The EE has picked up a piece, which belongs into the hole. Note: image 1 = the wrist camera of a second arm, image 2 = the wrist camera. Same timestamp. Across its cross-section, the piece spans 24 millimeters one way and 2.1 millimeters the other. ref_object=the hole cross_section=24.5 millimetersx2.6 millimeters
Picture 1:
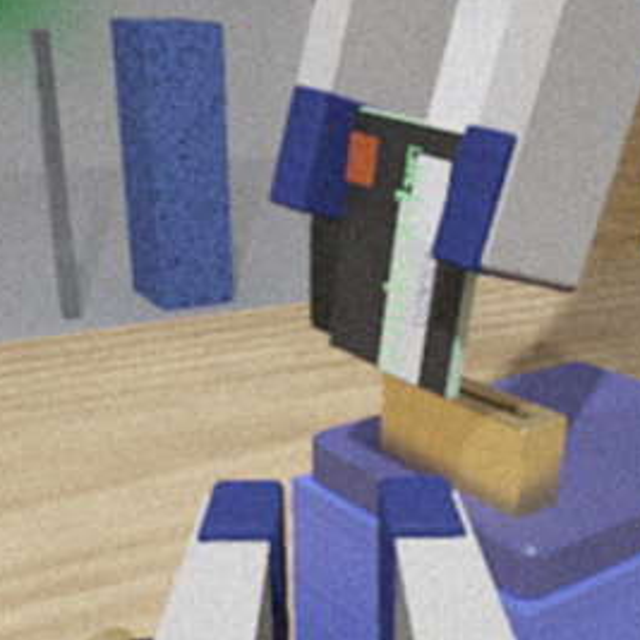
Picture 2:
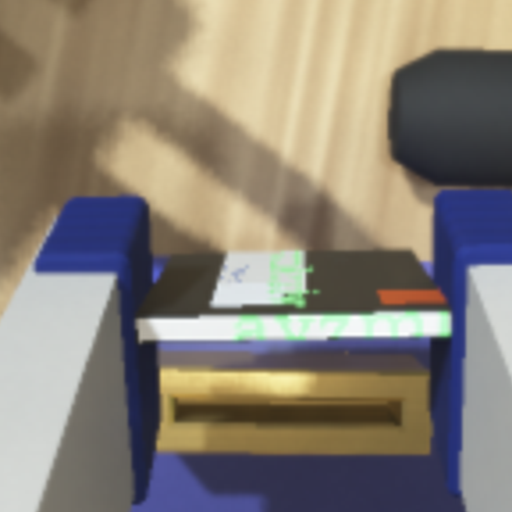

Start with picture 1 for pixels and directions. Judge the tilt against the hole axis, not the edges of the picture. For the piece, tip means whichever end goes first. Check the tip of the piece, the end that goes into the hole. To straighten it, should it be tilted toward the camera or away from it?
Away from it
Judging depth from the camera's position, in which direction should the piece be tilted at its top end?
Toward the camera's position
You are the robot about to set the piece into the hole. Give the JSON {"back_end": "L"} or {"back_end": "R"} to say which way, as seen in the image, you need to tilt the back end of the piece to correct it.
{"back_end": "L"}
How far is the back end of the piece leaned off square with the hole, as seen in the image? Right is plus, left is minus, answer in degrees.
6°
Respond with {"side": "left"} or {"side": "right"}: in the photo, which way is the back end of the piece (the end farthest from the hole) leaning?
{"side": "right"}
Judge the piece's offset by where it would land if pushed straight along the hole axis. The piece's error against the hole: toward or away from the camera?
Toward
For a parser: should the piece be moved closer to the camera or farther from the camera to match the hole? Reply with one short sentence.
It should be moved farther from the camera.
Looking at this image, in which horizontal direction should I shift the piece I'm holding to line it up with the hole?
To the right.
